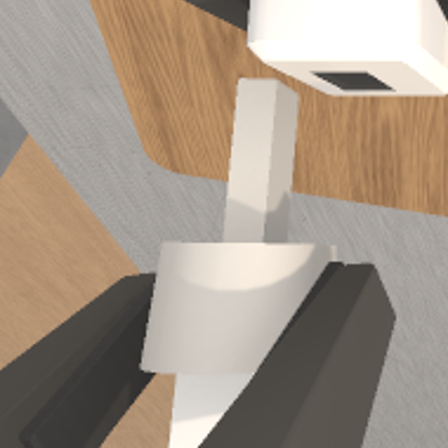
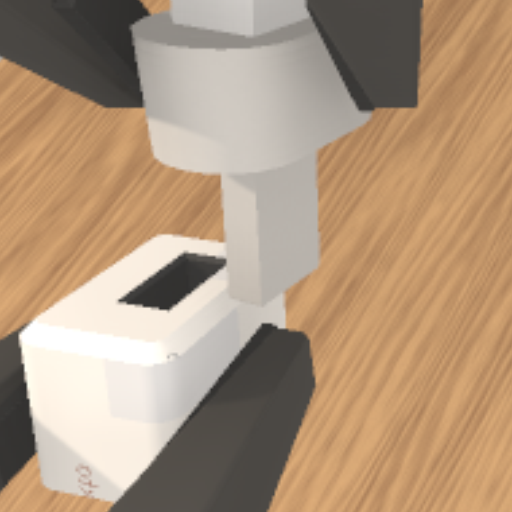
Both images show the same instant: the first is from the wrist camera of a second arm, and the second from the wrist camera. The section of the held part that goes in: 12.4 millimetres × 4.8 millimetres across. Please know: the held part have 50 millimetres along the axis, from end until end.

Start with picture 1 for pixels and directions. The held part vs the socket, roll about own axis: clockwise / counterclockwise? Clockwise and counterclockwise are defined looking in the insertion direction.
Clockwise

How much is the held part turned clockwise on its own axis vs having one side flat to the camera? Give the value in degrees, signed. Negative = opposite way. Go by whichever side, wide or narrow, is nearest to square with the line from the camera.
-15

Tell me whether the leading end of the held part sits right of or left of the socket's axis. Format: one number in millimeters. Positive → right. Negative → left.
-10.5

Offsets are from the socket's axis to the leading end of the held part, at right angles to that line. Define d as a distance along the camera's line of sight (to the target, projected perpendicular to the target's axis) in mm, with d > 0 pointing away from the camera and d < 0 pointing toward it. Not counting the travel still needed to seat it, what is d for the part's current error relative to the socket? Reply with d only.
6.7

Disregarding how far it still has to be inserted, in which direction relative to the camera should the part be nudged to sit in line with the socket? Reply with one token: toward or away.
toward

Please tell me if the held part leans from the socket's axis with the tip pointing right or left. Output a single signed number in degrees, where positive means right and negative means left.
1

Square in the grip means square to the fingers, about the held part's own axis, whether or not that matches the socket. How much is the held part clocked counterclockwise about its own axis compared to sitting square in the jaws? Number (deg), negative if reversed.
-21
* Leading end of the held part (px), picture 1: (270, 86)
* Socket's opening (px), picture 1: (354, 81)
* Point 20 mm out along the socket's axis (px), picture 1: (345, 236)
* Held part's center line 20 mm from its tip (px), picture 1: (256, 237)
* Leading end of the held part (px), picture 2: (275, 282)
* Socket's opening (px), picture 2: (177, 279)
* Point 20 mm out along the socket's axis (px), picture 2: (162, 132)
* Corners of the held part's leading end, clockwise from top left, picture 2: (231, 298), (288, 260), (317, 267), (262, 306)
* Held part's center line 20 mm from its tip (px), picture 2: (268, 135)
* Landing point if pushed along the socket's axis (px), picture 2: (275, 283)
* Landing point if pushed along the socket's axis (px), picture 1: (270, 85)

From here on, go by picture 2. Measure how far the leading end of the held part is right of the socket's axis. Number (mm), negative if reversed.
11.8

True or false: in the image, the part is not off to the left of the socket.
True
